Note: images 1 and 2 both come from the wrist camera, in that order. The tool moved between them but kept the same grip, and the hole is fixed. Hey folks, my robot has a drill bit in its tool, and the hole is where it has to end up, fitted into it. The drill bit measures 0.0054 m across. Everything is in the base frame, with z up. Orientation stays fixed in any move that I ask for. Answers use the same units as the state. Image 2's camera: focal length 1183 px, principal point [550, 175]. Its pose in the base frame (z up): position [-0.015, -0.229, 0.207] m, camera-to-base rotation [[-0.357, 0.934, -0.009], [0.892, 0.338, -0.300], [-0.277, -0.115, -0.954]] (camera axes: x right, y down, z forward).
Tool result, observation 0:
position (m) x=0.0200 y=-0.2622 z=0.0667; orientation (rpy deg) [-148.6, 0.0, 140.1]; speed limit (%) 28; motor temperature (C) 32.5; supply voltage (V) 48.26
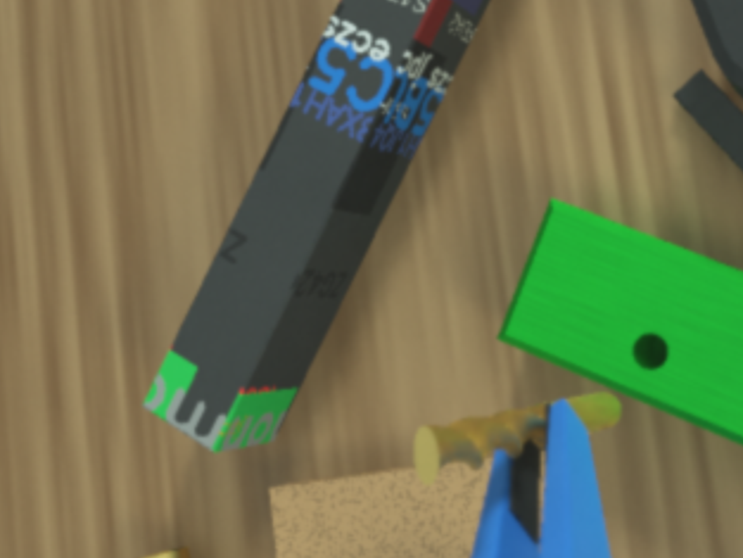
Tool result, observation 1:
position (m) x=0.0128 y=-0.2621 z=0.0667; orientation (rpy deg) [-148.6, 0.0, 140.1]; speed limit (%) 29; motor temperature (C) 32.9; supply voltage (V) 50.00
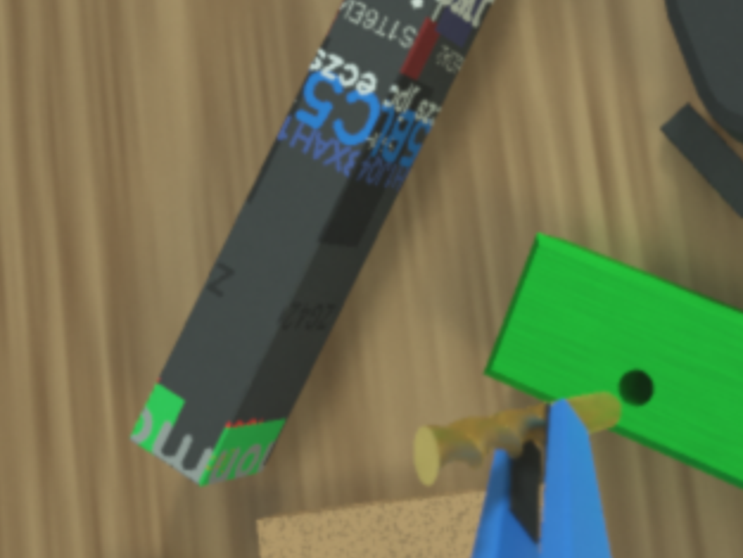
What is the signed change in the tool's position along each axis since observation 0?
x=-0.0072 y=0.0001 z=0.0000
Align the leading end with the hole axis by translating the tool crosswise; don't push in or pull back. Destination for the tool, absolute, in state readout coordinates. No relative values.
x=0.0131 y=-0.2657 z=0.0667
